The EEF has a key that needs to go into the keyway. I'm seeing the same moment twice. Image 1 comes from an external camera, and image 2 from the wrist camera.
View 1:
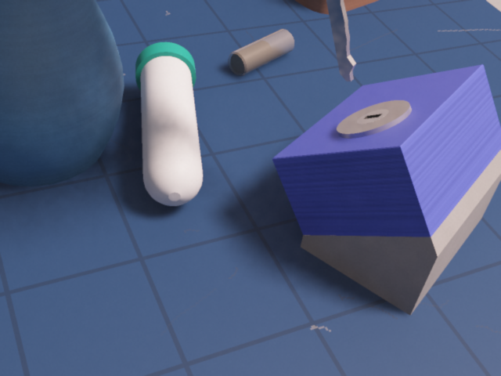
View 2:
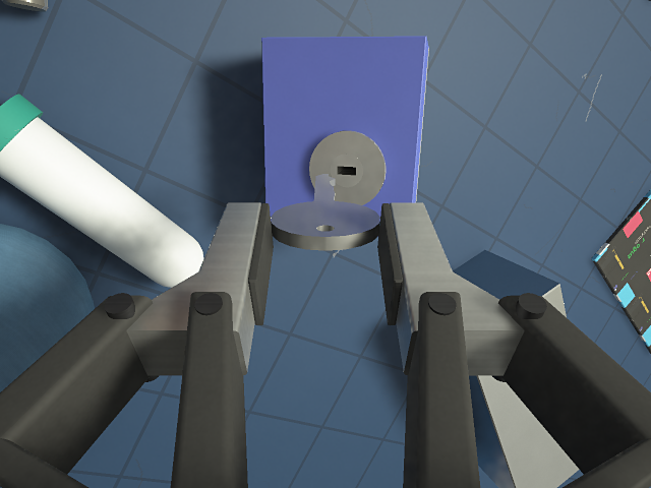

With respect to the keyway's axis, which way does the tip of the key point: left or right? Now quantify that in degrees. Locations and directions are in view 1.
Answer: left, 8°
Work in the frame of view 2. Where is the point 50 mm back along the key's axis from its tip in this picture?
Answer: (325, 229)
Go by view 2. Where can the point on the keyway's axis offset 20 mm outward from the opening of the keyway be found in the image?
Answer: (334, 180)
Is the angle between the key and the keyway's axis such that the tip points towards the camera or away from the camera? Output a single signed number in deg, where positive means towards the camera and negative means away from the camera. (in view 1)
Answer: -11
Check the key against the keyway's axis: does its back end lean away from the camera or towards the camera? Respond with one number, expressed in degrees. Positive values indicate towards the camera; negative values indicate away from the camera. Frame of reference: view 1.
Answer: +11
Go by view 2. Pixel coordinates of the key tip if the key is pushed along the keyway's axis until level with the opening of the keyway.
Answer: (335, 170)
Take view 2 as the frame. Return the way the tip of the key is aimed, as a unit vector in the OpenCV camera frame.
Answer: [0.00, -0.38, 0.92]
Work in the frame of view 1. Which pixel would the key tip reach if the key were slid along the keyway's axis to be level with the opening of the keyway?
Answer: (363, 117)
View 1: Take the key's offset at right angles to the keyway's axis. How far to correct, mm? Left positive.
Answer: -3.4 mm
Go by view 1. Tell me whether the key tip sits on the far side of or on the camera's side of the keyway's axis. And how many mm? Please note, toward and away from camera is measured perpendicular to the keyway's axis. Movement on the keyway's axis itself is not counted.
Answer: far side, 2.5 mm
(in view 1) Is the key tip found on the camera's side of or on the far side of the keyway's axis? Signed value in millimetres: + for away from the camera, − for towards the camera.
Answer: +2.5
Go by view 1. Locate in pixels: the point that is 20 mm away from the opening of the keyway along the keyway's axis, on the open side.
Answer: (355, 66)
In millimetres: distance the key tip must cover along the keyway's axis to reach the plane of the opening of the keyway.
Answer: 15.3 mm
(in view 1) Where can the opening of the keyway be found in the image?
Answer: (372, 116)
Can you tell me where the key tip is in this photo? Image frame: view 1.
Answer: (350, 80)
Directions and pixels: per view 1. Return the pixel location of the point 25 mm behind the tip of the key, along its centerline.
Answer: (338, 15)
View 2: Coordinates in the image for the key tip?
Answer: (325, 177)
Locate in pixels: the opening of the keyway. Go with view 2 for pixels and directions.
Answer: (346, 170)
